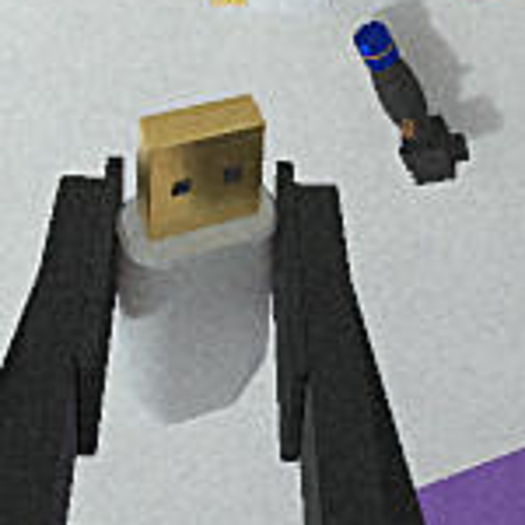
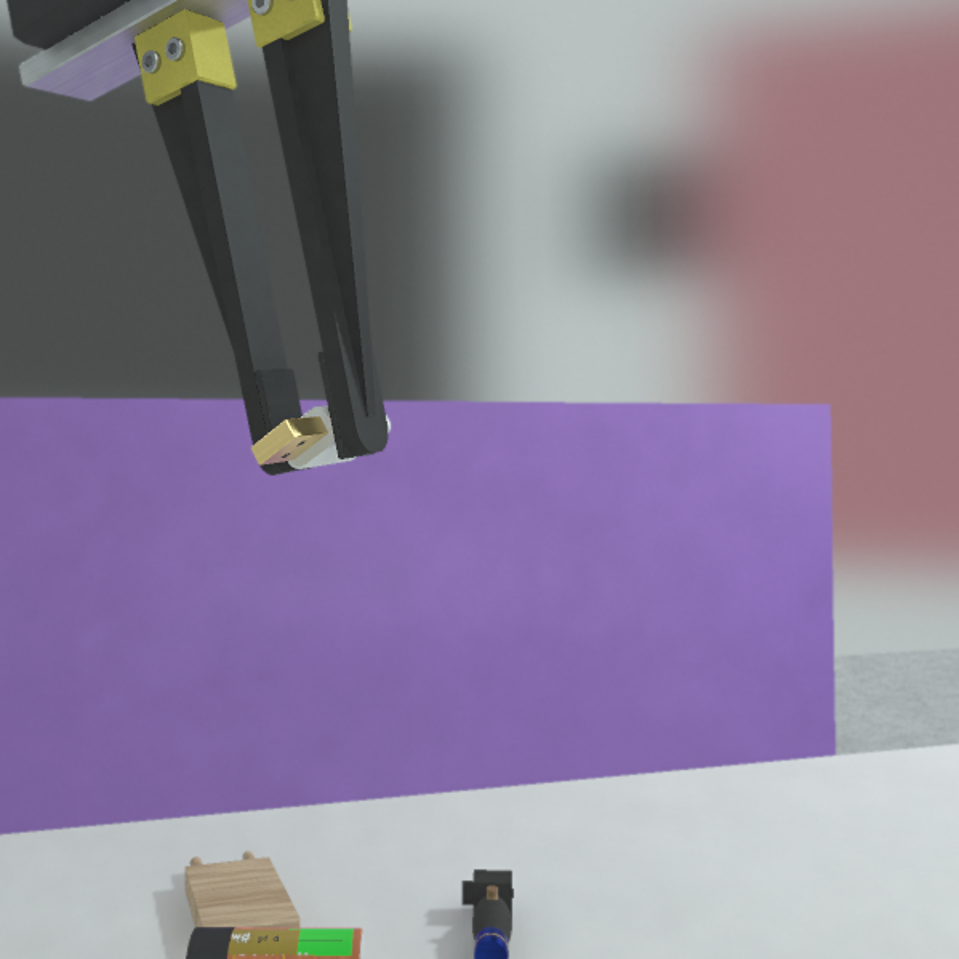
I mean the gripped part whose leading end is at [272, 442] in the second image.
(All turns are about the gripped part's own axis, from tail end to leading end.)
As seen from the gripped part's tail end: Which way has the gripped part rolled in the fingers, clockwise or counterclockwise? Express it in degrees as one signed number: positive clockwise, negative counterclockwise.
20

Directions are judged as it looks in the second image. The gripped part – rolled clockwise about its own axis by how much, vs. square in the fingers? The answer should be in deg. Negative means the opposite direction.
-20

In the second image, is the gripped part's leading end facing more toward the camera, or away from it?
toward

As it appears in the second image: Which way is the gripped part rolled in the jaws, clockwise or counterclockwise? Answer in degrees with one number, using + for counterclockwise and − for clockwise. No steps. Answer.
20
